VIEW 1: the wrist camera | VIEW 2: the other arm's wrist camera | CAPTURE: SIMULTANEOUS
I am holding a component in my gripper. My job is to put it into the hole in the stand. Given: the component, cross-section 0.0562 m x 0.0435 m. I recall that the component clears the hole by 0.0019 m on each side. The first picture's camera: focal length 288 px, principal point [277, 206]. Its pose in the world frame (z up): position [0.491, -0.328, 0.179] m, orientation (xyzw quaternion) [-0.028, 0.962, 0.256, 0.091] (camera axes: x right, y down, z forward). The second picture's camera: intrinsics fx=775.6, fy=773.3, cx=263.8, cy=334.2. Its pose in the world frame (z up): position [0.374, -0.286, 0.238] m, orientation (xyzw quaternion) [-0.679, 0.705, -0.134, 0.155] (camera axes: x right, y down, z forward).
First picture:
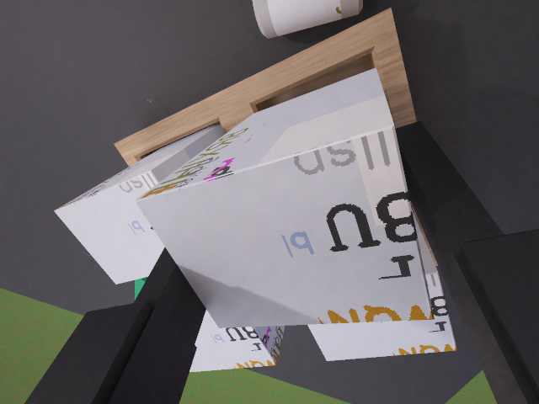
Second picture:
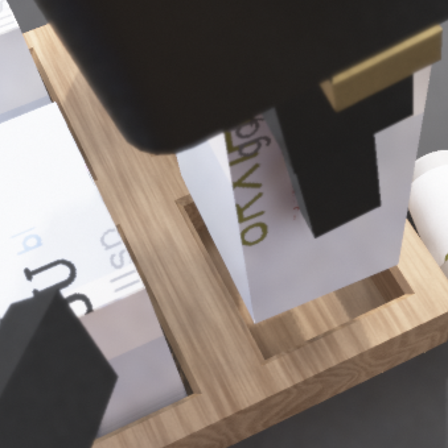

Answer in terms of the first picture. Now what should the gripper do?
Swing the component's tail end 4° right, pivoting on its tip. Turn it 2° counterclockwise, as seen from its tail end. Move the component 1 mm up in the image. Then slide it straight in.
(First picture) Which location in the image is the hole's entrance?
[325, 127]
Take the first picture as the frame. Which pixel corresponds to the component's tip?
[324, 139]
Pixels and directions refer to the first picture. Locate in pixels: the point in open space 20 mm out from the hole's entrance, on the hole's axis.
[322, 138]
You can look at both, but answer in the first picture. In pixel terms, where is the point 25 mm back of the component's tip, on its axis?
[316, 158]
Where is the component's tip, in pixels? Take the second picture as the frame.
[285, 218]
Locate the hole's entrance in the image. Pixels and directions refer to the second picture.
[290, 245]
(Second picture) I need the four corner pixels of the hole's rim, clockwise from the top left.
[182, 202], [313, 146], [406, 291], [264, 357]
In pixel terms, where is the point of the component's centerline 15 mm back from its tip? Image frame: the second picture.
[283, 186]
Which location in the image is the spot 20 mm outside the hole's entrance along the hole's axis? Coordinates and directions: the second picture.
[290, 210]
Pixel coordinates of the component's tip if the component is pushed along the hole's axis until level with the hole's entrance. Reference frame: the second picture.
[286, 247]
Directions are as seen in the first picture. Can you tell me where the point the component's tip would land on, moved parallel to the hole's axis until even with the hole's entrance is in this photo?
[325, 130]
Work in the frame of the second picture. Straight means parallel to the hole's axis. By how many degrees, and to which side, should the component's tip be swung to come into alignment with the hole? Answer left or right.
2 degrees, left
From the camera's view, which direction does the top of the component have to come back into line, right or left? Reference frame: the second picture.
Right
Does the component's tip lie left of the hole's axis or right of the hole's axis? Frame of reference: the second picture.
Left
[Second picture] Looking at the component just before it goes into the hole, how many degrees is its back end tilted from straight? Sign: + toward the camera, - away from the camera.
-4°
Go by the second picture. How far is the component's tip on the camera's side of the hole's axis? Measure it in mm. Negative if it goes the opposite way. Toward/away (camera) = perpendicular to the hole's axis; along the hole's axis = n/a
+1
